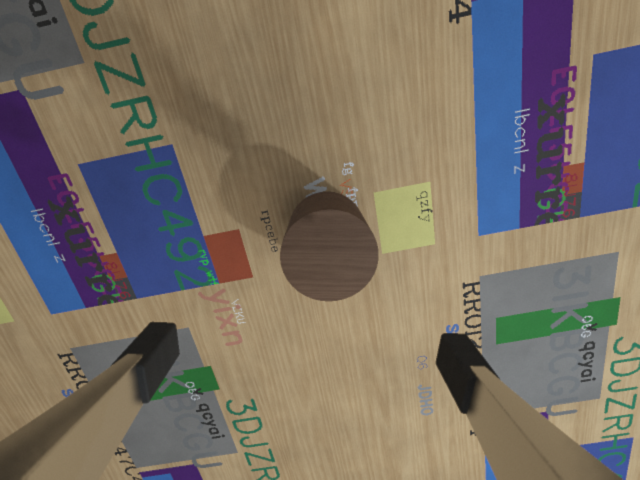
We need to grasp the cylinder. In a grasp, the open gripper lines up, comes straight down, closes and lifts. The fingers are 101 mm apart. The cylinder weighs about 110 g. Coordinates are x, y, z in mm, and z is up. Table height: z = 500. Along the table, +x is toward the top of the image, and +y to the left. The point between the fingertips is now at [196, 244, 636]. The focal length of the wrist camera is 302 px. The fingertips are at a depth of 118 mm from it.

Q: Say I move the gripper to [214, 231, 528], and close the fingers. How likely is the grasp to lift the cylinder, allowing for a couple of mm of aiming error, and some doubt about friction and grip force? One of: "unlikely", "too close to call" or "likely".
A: likely

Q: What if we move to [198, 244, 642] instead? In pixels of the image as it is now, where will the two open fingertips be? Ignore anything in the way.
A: [170, 343] and [444, 353]

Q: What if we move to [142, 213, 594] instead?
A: [277, 372] and [452, 378]
